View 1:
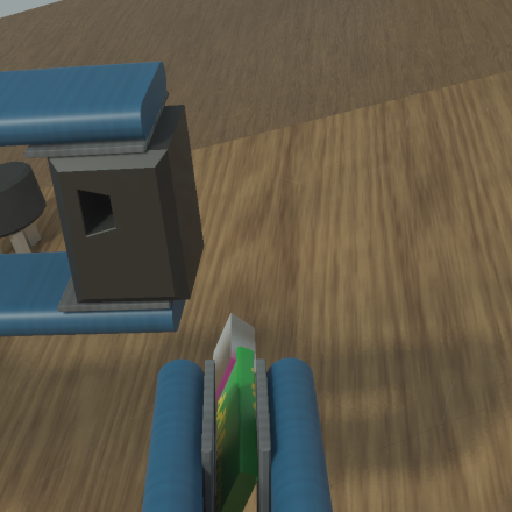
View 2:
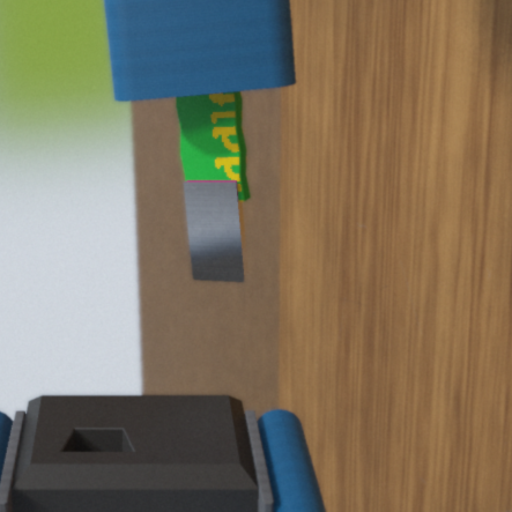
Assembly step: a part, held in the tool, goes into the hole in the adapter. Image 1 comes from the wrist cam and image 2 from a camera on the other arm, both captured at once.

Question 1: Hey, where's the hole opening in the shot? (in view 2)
[98, 439]
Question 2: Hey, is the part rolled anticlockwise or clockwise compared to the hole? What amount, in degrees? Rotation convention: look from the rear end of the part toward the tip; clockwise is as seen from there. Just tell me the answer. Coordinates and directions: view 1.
Clockwise, 27°
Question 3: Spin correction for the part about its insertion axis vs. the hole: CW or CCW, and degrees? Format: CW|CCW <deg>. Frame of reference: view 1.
CCW 27
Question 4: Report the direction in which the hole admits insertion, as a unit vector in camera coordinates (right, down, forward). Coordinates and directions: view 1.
[0.11, -0.46, 0.88]
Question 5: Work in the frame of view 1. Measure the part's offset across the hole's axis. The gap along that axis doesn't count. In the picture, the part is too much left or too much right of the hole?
Too much right
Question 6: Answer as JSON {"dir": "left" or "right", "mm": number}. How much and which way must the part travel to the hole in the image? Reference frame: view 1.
{"dir": "left", "mm": 28.0}
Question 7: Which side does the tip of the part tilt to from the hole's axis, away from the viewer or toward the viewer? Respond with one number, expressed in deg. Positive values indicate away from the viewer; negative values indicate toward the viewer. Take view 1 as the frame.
8
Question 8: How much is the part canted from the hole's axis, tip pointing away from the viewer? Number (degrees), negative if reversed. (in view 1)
8
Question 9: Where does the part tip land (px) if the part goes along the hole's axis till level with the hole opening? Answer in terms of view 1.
[242, 295]
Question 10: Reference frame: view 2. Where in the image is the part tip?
[224, 276]
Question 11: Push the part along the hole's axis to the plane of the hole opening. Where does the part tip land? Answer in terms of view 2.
[222, 353]
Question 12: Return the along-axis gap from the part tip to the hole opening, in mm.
12.2 mm
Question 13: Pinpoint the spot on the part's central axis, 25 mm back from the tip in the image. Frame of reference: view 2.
[208, 103]
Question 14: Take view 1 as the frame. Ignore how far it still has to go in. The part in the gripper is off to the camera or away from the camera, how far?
Away from the camera, 7.4 mm.
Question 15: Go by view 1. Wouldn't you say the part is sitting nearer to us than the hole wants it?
No
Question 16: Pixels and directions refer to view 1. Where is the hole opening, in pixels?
[97, 212]
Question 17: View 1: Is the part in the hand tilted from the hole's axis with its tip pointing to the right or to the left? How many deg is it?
Left, 4°
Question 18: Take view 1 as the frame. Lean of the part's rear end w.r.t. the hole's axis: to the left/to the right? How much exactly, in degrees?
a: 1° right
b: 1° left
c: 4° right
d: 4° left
c
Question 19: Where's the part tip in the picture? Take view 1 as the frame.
[235, 336]
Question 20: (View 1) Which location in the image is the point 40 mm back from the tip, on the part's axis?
[237, 490]
